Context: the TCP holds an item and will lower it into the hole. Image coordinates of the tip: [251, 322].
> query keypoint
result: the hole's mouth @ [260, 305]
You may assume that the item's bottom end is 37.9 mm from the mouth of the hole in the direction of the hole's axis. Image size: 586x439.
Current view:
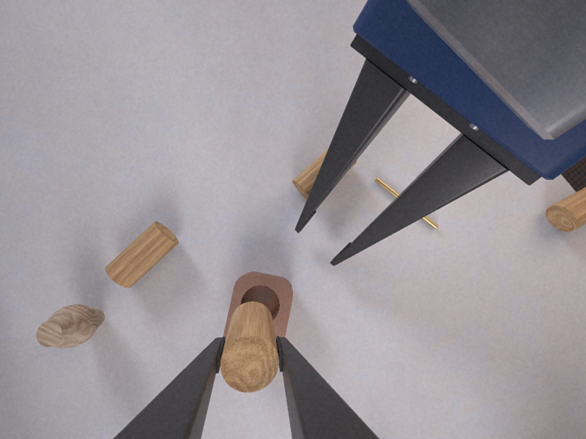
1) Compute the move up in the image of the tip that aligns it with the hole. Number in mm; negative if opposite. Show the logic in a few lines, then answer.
Tip at [251, 322], hole at [260, 305]
Gap along the axis ≈ 37.9 mm
Pushed straight in, it lands at [258, 308]
Its miss has a component of 3.2 px down in the image
Scale that way ≈ 1.54 px/mm
Offset = 3.2 / 1.54 = 2.1 mm
Answer: 2.1

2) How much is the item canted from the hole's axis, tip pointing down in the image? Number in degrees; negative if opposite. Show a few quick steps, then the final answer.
Tip at [251, 322]
30 mm back along its center line: [250, 346]
If it were straight, that would be at [243, 339]
The difference has a component of 8.0 px down in the image
At about 2.39 px/mm, that's 8.0 / 2.39 = 3.3 mm
Its rear end leans asin(3.3 / 30) = 6° that way, so its tip points up in the image
Answer: -6

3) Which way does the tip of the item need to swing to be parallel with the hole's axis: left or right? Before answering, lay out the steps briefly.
Tip at [251, 322]
30 mm back along its center line: [250, 346]
If it were straight, that would be at [243, 339]
The difference has a component of 7.3 px right
At about 2.31 px/mm, that's 7.3 / 2.31 = 3.2 mm
Its rear end leans asin(3.2 / 30) = 6° that way, so its tip points left
Answer: Right
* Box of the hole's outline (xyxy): [240, 285, 279, 325]
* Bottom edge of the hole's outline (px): [259, 325]
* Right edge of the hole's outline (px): [279, 305]
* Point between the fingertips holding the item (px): [250, 341]
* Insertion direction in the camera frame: [-0.02, 0.11, 0.99]
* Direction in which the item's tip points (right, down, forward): [-0.13, -0.01, 0.99]
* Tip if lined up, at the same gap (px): [253, 318]
